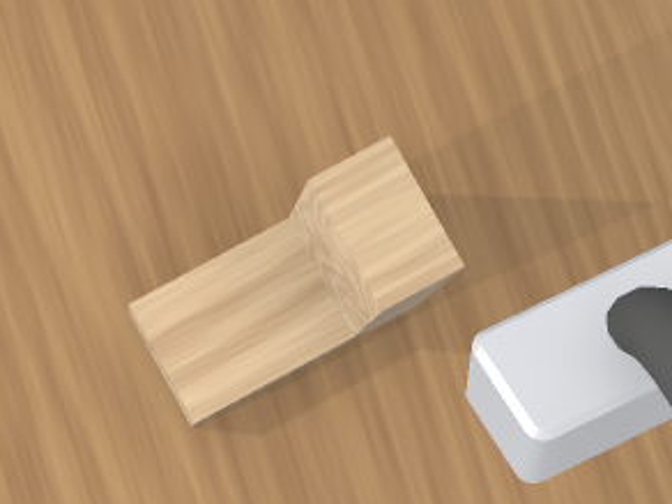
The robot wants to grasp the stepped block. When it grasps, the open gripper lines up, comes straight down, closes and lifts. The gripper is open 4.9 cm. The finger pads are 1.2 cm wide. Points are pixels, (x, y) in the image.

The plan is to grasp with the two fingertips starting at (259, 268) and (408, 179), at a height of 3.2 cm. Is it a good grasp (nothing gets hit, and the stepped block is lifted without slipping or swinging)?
Yes.
